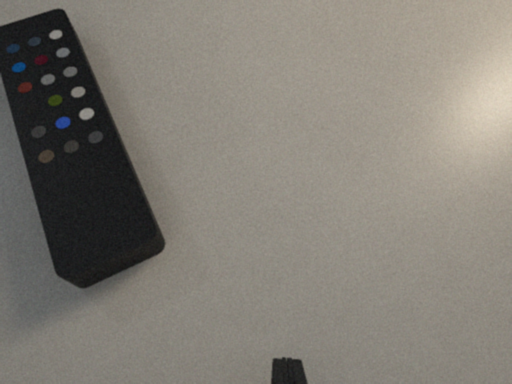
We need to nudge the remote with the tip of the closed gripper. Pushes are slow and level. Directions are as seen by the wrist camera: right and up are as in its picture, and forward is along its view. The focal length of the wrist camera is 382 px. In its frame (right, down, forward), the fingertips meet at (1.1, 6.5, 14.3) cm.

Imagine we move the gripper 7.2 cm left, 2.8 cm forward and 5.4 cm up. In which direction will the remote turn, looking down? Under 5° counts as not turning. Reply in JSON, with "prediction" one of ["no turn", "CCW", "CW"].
{"prediction": "no turn"}

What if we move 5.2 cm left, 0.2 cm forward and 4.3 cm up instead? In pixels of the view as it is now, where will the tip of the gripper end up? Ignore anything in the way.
(147, 251)

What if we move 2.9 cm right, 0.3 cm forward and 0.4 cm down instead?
(362, 372)

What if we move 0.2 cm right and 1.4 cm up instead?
(291, 329)

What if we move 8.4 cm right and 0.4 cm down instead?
(511, 376)
